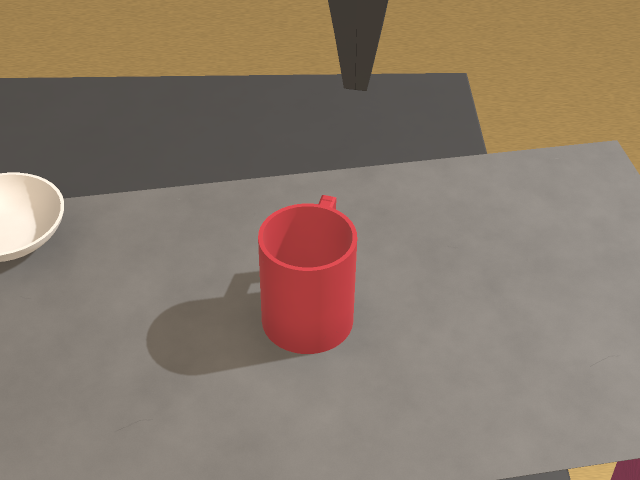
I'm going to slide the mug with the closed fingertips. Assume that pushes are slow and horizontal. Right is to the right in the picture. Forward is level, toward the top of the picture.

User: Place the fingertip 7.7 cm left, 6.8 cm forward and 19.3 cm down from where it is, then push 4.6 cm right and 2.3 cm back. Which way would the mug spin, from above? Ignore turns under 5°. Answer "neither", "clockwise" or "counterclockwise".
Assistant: counterclockwise
